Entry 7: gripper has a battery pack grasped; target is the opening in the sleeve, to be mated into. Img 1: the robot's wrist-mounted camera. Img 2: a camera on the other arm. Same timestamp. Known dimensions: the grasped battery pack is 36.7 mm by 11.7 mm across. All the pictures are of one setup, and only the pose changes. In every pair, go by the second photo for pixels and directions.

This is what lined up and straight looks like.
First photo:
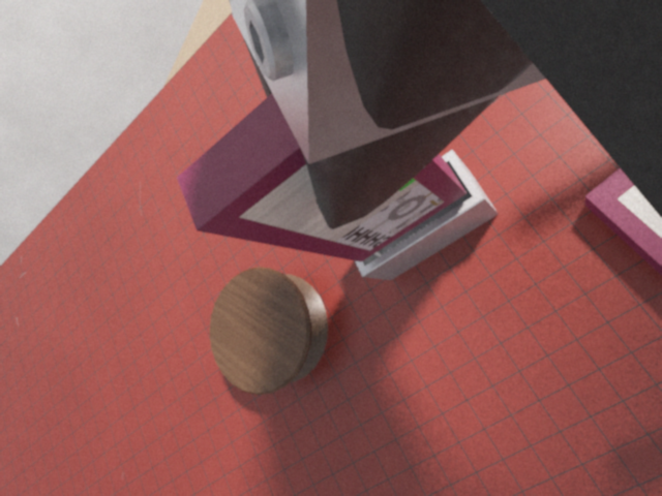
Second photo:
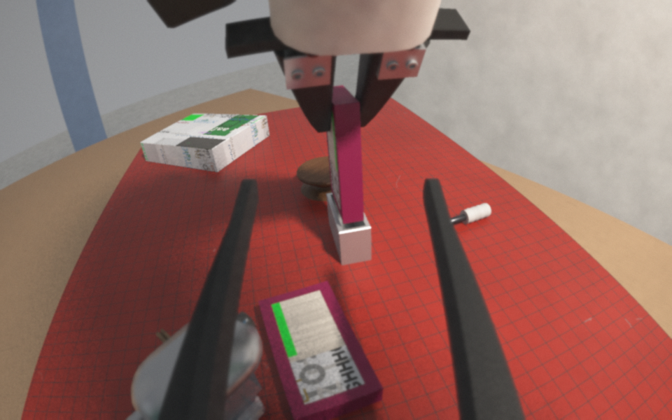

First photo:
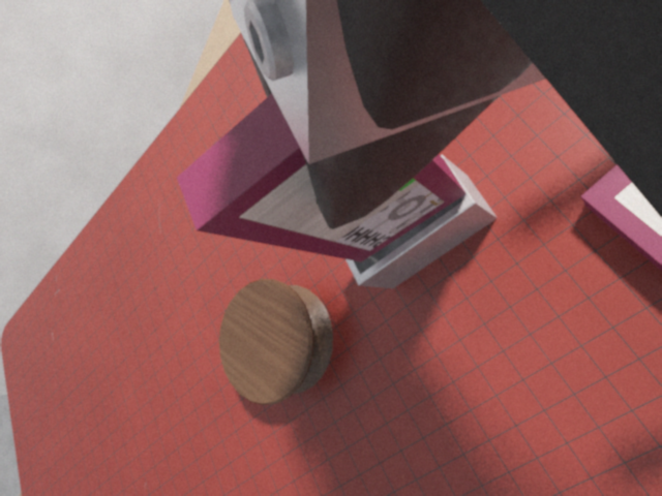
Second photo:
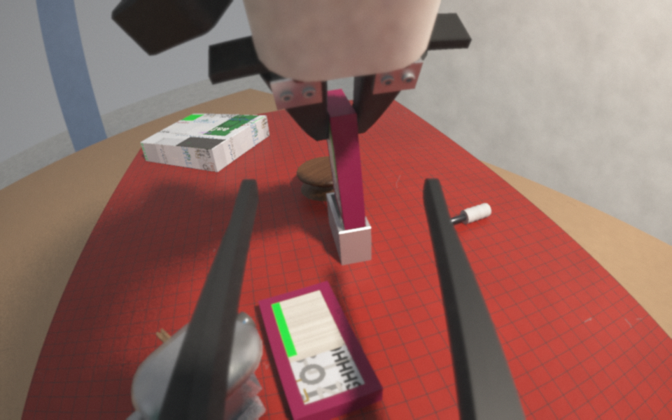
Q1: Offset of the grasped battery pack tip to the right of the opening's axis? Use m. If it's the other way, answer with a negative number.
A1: 0.0014

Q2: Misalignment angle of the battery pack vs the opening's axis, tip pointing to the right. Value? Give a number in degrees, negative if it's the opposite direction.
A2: 3
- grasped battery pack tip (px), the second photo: x=349, y=208

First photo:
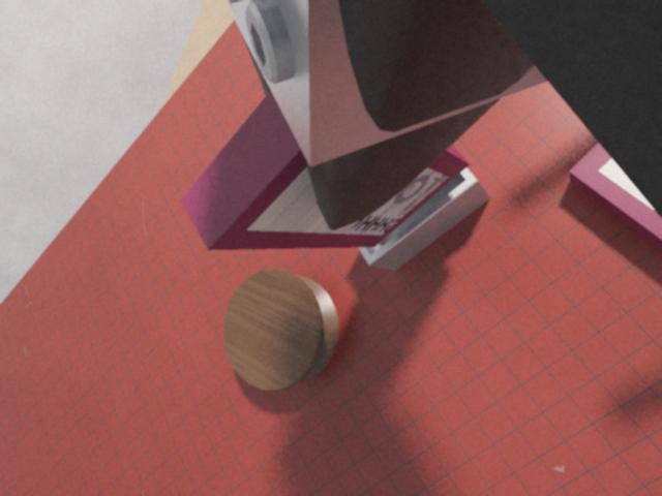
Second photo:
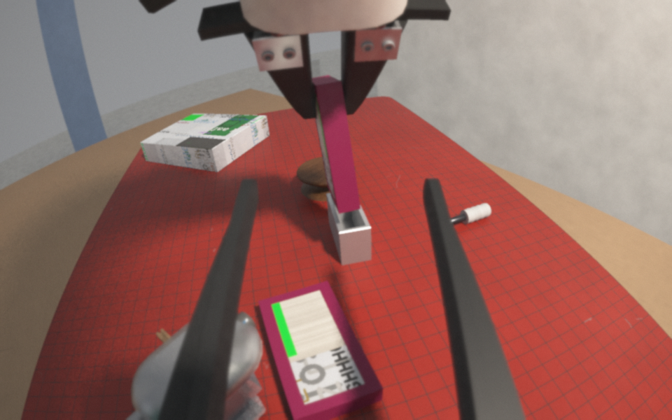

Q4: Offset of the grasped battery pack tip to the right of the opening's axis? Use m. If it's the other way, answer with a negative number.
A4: -0.0018

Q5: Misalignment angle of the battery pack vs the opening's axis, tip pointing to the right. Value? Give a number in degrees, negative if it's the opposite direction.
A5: 5
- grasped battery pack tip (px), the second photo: x=342, y=197
